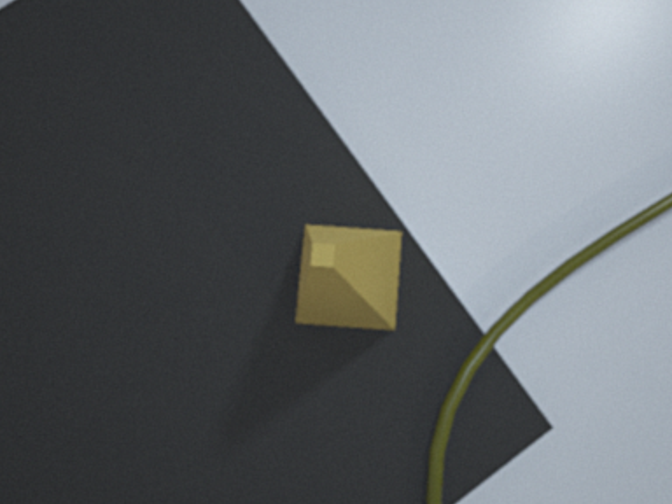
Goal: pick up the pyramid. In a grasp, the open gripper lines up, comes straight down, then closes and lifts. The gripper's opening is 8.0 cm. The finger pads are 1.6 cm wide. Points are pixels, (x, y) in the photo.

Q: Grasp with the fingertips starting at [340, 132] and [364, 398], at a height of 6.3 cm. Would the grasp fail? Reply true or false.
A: false
